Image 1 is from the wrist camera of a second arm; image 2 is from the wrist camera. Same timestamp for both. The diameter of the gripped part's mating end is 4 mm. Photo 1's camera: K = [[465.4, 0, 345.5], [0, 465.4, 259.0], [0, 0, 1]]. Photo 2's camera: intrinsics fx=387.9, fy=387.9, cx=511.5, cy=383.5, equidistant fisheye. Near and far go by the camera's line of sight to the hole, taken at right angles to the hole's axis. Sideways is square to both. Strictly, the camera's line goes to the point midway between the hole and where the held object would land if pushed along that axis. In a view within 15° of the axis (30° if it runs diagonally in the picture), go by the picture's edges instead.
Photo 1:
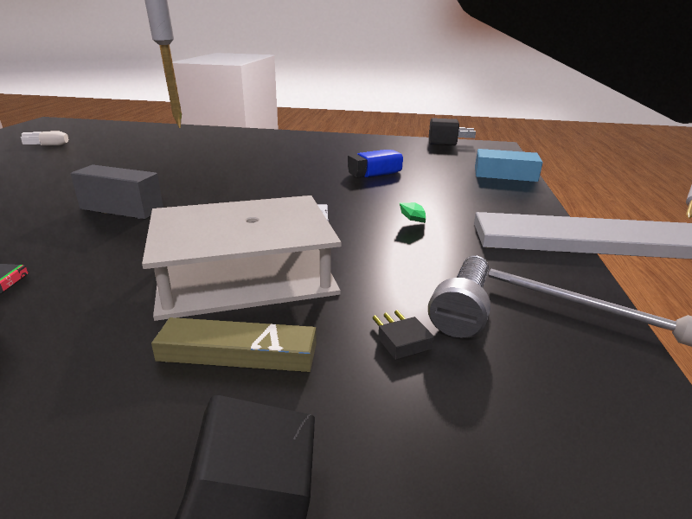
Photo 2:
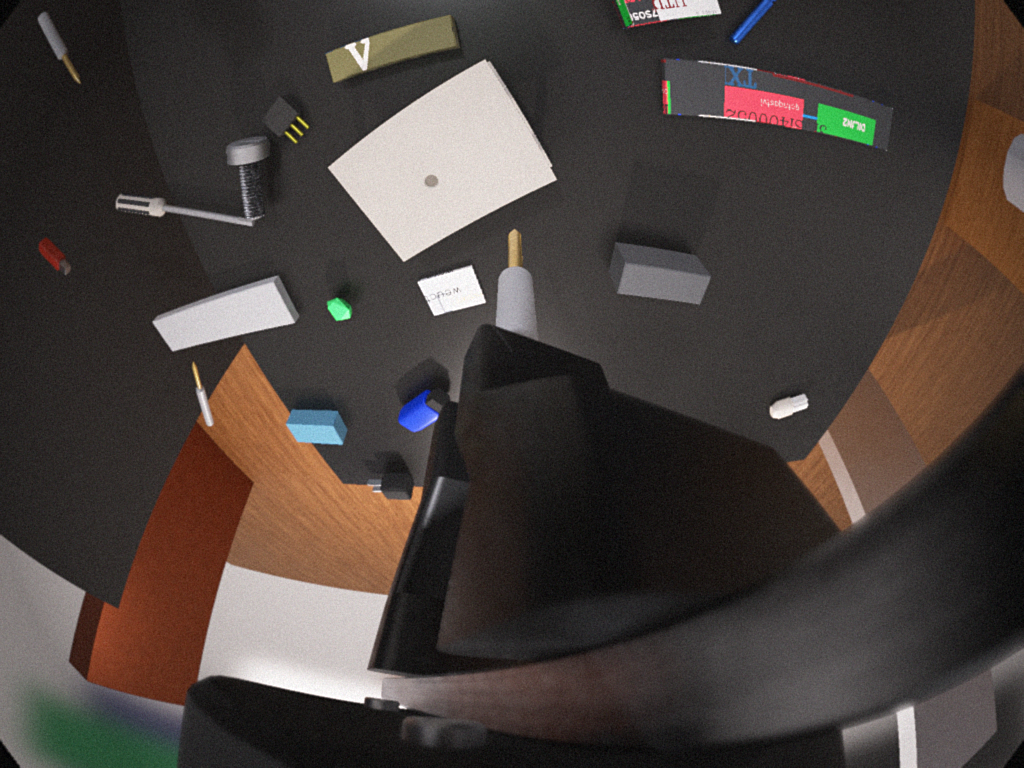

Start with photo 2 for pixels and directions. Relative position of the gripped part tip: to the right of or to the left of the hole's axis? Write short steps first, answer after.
Leading end at (514, 229), hole at (431, 181)
Gap along the axis ≈ 38.1 mm
Pushed straight in, it lands at (515, 195)
Its miss has a component of 84.5 px right
Scale that way ≈ 2.4 px/mm
Offset = 84.5 / 2.4 = 35.2 mm
Answer: Right
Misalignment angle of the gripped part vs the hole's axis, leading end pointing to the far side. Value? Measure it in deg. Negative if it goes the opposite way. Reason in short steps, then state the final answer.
If it were straight, the gripped part would be seen about 23° from end-on
It's seen about 21° from end-on
Its back end leans 23 - 21 = 2° to the near side, so its leading end points to the far side
Answer: +2
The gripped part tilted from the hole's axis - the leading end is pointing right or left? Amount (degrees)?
0°
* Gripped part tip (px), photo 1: (179, 128)
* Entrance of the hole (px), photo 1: (252, 219)
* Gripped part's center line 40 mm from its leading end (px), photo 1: (161, 29)
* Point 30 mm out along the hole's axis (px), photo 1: (246, 156)
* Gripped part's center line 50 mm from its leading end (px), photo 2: (516, 310)
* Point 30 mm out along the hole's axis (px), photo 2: (414, 204)
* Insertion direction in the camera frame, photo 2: [0.02, -0.72, 0.70]
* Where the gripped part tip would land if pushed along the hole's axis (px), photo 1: (191, 206)
